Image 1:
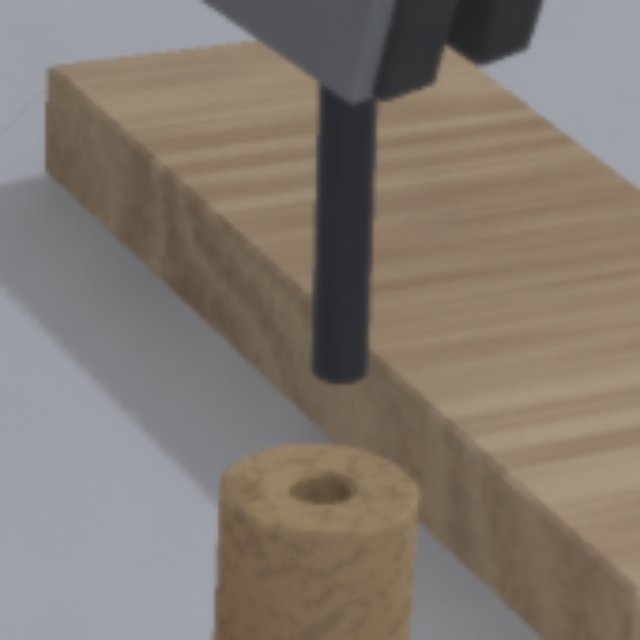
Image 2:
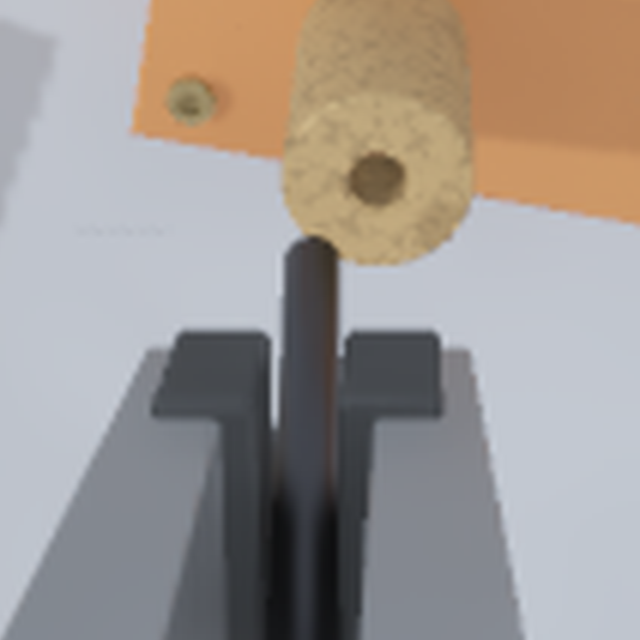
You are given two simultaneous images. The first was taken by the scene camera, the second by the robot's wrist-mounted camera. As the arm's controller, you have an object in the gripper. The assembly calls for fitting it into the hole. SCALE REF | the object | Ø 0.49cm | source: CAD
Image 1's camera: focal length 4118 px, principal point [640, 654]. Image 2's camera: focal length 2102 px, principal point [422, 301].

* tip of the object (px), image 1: [339, 372]
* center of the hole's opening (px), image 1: [320, 486]
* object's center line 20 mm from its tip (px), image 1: [346, 155]
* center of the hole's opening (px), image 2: [377, 183]
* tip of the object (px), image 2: [313, 259]
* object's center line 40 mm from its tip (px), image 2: [305, 549]
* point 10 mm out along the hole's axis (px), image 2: [375, 239]
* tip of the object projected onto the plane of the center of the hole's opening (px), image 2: [317, 216]
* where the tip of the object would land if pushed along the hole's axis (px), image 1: [334, 454]
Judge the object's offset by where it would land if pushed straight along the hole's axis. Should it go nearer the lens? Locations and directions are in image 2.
Yes
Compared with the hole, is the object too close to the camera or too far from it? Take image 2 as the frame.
Too far
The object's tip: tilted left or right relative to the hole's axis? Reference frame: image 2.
left
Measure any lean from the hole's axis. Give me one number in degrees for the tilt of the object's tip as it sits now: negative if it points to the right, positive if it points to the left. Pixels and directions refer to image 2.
+2°
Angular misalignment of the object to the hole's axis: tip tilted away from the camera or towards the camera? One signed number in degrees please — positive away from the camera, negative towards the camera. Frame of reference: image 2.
0
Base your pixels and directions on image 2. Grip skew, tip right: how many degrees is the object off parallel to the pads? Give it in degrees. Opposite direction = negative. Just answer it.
-2
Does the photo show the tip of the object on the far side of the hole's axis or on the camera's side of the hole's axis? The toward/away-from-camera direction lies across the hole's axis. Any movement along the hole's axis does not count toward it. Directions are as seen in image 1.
far side
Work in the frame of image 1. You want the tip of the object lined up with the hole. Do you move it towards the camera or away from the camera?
towards
